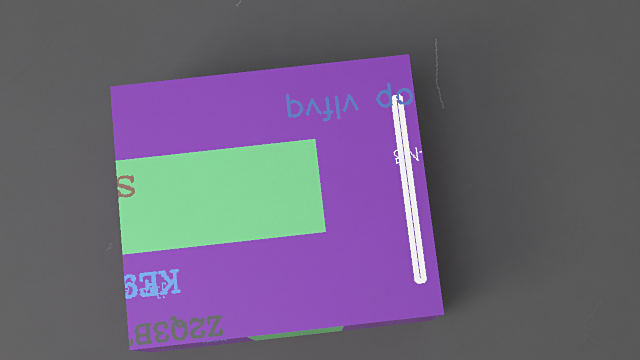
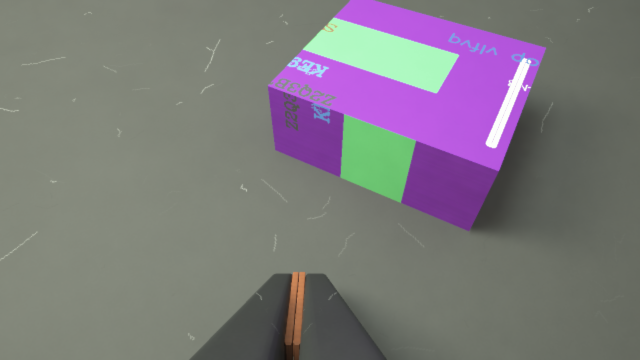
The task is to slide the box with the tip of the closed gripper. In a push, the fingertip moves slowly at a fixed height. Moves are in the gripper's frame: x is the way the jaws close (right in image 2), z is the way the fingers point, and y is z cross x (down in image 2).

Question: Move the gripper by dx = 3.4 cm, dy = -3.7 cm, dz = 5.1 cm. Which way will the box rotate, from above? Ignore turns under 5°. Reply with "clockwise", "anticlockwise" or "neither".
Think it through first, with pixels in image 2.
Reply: The push goes from [299, 280] to [385, 142].
In image 2, it goes mostly up.
The center of mass is at [406, 100]. Projected to the push's height, it's at [403, 115].
The push's line passes through the center of mass.
Pushing up, through the center of mass, slides it with almost no turn.
Answer: neither

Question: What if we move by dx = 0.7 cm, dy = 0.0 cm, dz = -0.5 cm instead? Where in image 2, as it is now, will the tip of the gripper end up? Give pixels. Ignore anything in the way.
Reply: [322, 288]

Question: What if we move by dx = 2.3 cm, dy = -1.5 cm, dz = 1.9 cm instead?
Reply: [363, 216]

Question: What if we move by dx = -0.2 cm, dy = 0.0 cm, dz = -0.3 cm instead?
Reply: [291, 285]

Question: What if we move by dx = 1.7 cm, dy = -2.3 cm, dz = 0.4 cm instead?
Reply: [351, 209]
